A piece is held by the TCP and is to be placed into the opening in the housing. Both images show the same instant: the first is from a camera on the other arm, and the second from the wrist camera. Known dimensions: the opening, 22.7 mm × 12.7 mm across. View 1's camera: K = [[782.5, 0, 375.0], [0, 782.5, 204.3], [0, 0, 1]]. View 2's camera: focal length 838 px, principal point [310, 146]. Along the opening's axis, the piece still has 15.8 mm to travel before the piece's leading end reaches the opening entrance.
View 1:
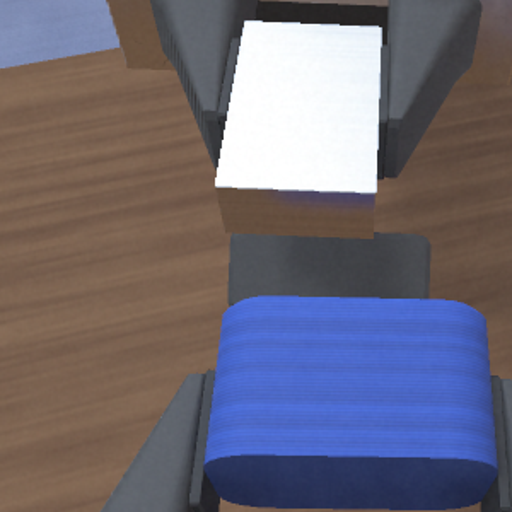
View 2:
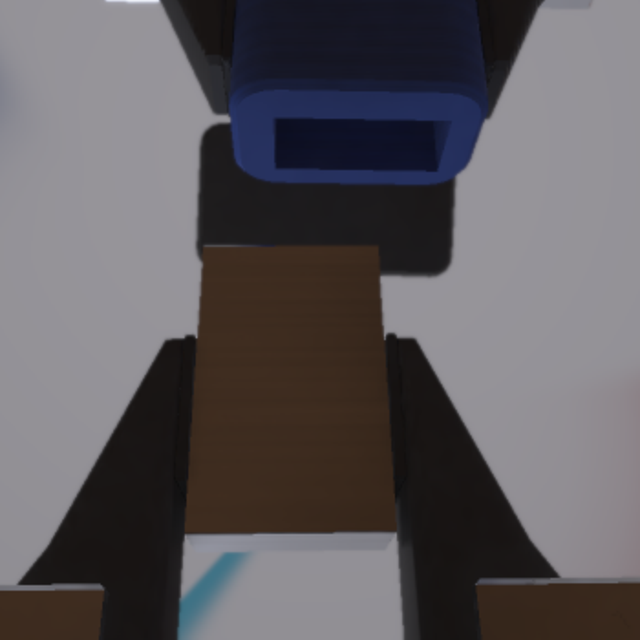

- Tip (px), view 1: [297, 214]
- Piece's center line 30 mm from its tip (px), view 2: [290, 521]
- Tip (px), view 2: [290, 265]
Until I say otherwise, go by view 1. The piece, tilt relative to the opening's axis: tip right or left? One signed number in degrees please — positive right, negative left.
-1
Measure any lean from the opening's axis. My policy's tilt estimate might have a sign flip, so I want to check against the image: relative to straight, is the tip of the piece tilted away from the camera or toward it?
The tip is tilted toward the camera.
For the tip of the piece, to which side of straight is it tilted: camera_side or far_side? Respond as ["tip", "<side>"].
["tip", "camera_side"]
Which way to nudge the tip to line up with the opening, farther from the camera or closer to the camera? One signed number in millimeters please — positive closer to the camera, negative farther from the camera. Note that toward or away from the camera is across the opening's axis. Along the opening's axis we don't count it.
-3
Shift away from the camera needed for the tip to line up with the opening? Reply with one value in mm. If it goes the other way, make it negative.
+3
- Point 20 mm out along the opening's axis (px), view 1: [361, 204]
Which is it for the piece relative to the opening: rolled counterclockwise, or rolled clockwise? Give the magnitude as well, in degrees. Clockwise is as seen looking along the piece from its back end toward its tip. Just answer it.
0°
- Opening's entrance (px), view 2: [359, 145]
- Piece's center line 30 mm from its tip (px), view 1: [313, 59]
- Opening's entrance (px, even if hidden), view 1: [359, 332]
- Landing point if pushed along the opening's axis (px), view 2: [293, 159]
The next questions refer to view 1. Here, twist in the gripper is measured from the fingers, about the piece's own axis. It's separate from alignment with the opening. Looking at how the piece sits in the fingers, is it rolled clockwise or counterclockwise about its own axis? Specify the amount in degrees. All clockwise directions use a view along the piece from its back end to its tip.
0°
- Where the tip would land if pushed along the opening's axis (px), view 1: [289, 319]
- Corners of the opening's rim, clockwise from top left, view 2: [273, 117], [452, 120], [437, 171], [274, 168]
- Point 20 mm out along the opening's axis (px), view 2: [363, 286]
